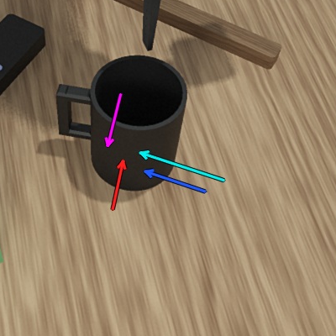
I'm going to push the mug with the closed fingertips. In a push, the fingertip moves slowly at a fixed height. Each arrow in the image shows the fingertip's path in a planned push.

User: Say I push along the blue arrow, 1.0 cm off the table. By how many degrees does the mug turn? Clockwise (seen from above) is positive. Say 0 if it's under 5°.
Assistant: 12
